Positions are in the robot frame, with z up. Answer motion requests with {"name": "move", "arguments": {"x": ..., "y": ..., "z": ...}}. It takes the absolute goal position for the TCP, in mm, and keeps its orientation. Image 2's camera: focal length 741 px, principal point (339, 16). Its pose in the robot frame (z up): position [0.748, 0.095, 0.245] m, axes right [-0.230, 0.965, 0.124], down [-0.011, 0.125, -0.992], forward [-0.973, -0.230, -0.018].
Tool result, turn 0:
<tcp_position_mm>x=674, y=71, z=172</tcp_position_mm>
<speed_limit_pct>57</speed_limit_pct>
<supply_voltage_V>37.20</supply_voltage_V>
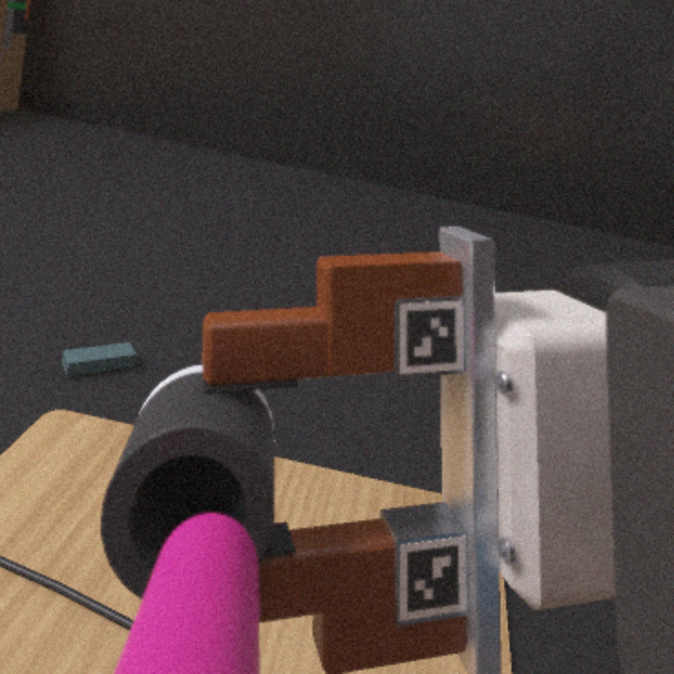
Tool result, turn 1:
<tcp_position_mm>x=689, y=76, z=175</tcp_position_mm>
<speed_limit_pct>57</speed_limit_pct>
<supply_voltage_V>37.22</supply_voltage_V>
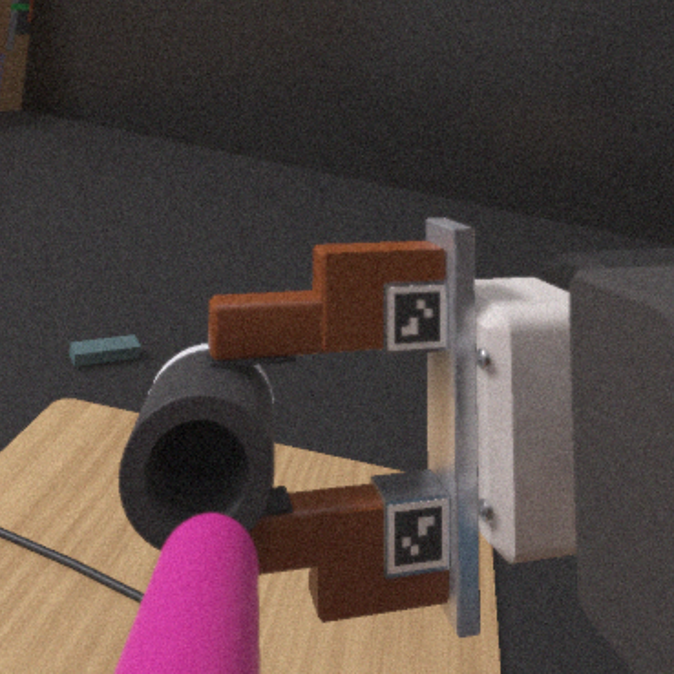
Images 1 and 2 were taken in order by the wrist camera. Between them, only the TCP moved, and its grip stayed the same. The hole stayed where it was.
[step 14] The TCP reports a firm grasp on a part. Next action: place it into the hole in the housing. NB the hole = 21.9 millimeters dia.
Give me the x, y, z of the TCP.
x=689, y=76, z=175
